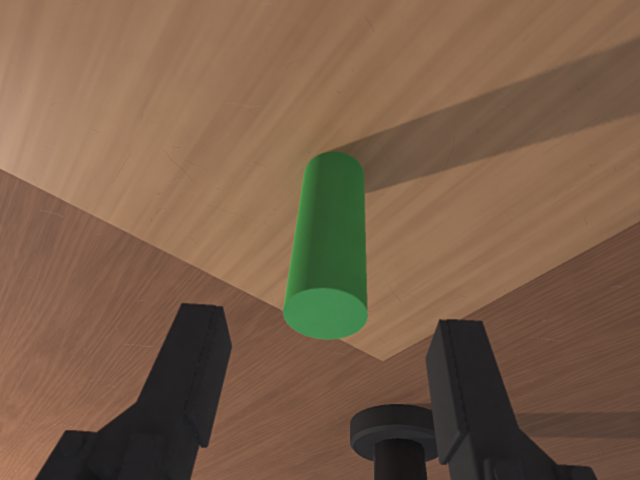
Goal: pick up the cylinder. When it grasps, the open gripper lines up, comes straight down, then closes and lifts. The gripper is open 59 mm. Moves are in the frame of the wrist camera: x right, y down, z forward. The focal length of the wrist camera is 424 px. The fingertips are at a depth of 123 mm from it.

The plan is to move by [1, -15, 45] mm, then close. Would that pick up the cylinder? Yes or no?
Yes

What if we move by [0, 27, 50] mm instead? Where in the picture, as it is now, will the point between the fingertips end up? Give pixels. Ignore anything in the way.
[326, 372]

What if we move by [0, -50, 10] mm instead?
[328, 165]
